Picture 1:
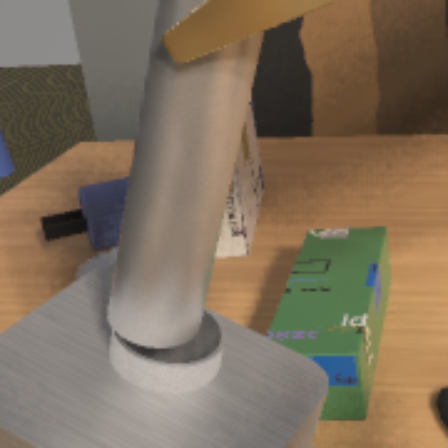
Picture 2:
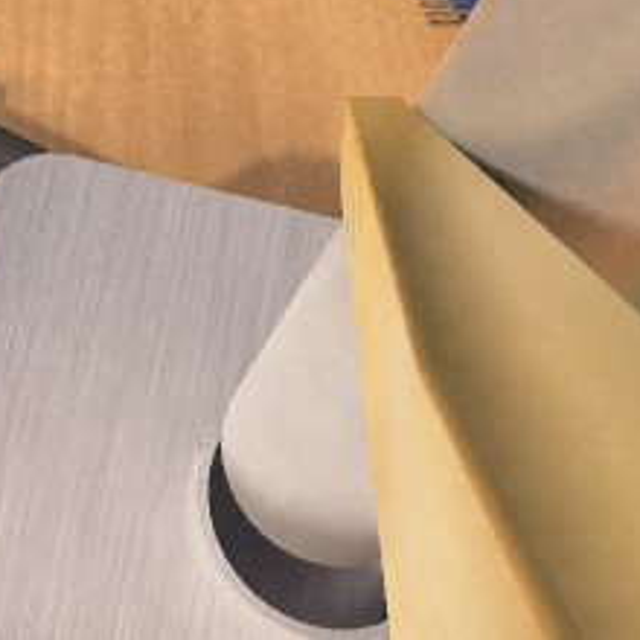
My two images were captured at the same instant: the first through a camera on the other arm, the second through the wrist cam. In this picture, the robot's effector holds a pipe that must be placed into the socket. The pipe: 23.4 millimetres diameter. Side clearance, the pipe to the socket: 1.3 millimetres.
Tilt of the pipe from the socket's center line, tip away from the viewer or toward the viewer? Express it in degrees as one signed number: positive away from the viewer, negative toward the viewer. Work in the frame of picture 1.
-1

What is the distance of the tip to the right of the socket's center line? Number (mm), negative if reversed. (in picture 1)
-4

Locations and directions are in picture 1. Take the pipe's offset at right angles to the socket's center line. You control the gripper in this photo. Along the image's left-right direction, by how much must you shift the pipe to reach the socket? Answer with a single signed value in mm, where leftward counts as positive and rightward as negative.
-4 mm

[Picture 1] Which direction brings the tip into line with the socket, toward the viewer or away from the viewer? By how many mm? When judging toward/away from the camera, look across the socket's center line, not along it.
1 mm toward
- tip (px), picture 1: (154, 318)
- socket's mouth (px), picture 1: (170, 329)
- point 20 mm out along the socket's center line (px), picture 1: (182, 266)
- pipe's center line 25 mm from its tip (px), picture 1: (169, 237)
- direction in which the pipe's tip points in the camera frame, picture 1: [-0.24, 0.85, 0.47]
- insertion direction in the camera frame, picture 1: [-0.24, 0.84, 0.48]
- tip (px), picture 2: (329, 454)
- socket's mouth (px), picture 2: (328, 502)
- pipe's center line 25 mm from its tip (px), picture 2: (384, 389)
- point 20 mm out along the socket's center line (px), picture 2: (369, 455)
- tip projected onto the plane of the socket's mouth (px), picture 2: (326, 458)
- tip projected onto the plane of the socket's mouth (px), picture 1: (153, 323)

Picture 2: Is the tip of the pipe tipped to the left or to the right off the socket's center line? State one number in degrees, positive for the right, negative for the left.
-1
